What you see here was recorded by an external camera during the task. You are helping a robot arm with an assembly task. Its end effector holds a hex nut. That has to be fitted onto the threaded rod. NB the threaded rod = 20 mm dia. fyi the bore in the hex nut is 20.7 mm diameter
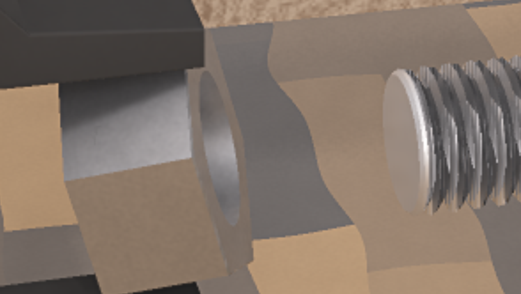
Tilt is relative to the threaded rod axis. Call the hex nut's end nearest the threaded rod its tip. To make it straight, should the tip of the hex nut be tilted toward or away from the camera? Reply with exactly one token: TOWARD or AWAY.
AWAY
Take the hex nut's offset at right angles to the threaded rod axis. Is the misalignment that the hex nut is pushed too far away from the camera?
Yes
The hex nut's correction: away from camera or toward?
Toward the camera.
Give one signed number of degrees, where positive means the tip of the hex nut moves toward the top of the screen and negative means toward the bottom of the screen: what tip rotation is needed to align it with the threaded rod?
-4
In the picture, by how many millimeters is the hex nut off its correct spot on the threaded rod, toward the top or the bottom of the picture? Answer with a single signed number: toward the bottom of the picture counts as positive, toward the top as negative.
-2.2 mm
